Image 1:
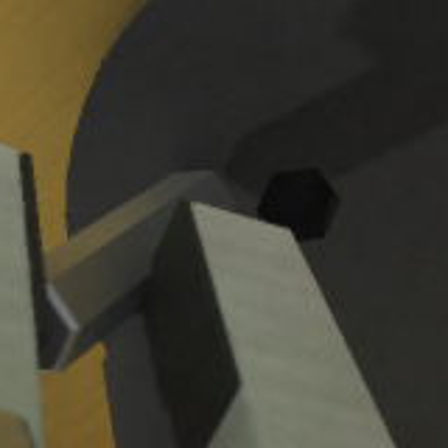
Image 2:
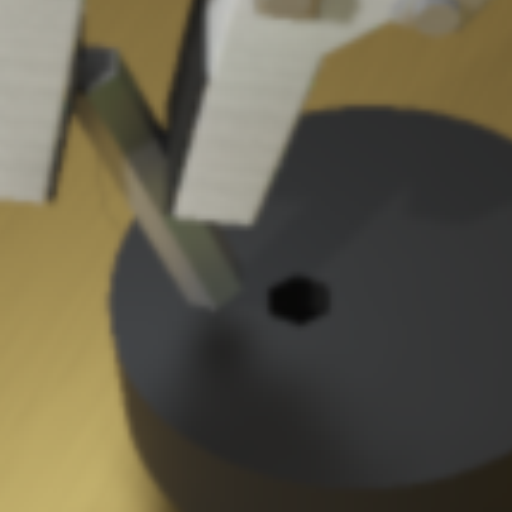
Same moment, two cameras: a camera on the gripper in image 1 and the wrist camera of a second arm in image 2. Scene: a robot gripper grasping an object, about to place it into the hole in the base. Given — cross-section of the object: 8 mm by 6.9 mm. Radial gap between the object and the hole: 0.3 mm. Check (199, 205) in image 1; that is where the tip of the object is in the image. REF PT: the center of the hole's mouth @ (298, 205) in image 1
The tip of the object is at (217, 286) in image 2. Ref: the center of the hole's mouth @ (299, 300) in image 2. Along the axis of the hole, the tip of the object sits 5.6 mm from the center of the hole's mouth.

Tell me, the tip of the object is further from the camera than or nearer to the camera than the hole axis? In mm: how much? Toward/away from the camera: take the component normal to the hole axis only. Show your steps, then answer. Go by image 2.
Image 2: tip at (217, 286), hole at (299, 300)
Image 1: tip at (199, 205), hole at (298, 205)
Let g be the gap along the axis, d the offset away from image 2's camera, and s the offset to the right in image 2
s ≈ -9.8 mm
In image 2 it looks 2.4 mm out along the axis: 0.66 g + 0.75 d + 0.02 s = 2.4
In image 1 it looks -0.9 mm out along the axis: 0.34 g - 0.85 d + 0.41 s = -0.9
Solving: g = 5.6 mm, d = -1.4 mm
Answer: Nearer, 1.4 mm
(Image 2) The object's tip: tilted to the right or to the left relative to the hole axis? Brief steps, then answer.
Tip at (217, 286)
30 mm back along its center line: (120, 124)
If it were straight, that would be at (197, 108)
The difference has a component of 78.3 px to the left
At about 8.92 px/mm, that's 78.3 / 8.92 = 8.8 mm
Its back end leans asin(8.8 / 30) = 17° that way, so its tip points to the right
Answer: Right
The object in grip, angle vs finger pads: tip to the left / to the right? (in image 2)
Right
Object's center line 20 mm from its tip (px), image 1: (125, 259)
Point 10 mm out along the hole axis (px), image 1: (301, 242)
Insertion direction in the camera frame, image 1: [0.20, -0.26, 0.94]
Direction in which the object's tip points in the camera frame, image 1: [0.47, -0.15, 0.87]
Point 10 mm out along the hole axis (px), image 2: (295, 245)
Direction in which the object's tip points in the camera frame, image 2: [0.37, 0.59, 0.72]
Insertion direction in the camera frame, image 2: [0.08, 0.65, 0.76]
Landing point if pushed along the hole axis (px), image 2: (220, 316)
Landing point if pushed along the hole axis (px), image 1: (201, 186)
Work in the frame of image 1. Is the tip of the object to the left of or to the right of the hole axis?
Left
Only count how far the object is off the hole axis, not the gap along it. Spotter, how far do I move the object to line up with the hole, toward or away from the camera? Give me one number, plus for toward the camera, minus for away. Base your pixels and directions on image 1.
-2.0 mm
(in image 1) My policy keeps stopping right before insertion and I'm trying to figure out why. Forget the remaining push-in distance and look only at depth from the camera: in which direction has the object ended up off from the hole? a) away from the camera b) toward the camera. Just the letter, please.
b
